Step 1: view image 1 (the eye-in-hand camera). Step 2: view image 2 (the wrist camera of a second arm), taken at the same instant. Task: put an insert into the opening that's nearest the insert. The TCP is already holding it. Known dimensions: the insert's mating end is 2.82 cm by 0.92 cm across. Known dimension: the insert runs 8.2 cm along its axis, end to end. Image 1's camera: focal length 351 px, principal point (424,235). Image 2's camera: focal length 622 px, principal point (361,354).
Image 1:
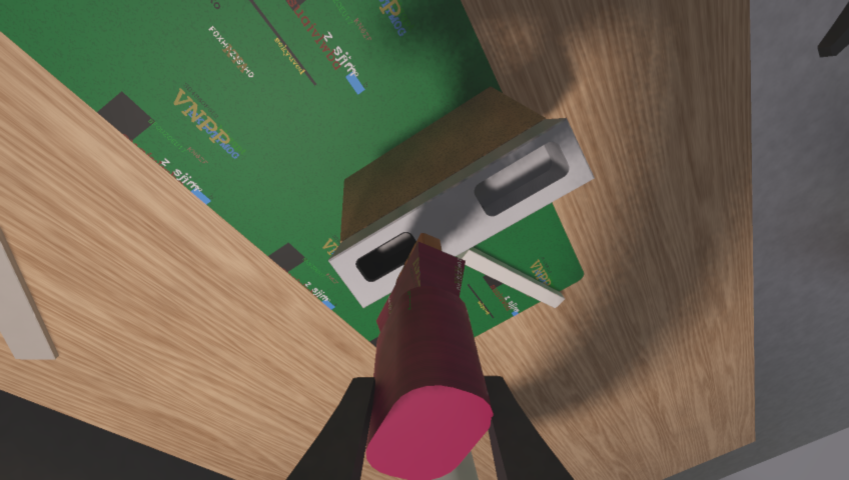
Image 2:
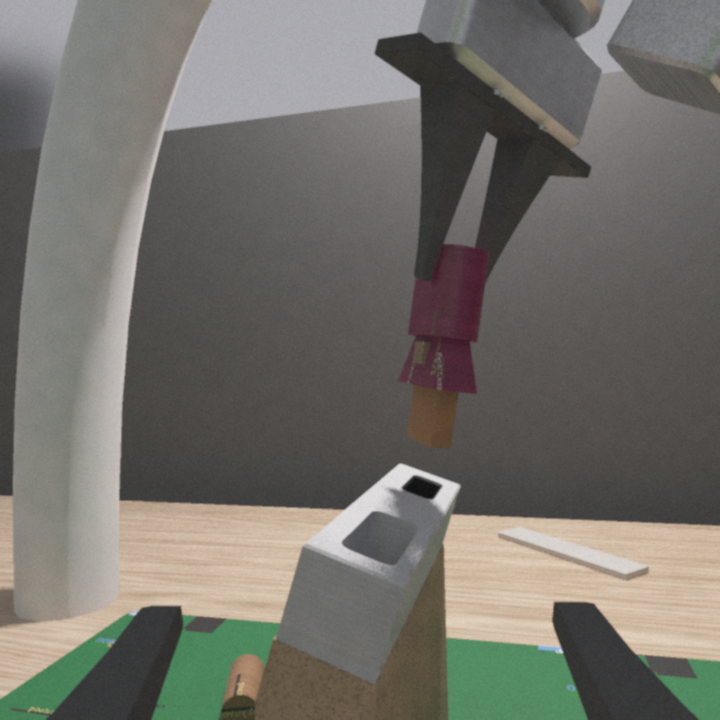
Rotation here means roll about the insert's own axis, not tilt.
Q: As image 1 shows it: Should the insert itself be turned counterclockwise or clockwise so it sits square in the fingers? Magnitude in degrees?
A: Counterclockwise, 26 degrees
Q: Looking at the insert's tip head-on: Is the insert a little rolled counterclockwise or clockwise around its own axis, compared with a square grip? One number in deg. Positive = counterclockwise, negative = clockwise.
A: 26
